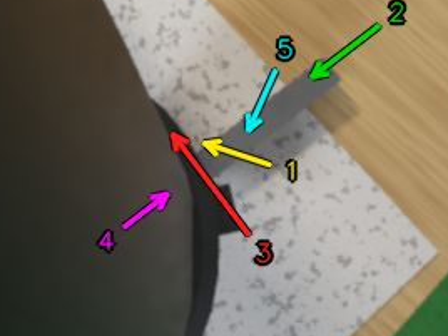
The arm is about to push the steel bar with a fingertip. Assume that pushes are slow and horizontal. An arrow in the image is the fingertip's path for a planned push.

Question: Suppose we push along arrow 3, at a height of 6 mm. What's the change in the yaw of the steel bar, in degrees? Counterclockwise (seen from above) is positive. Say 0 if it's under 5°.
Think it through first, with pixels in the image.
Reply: The push goes from [248, 234] to [173, 135].
In the image, it goes mostly up.
The center of mass is at [247, 133].
The push's line passes left of the center of mass.
Pushing up, left of the center of mass, turns it clockwise.
Answer: -35
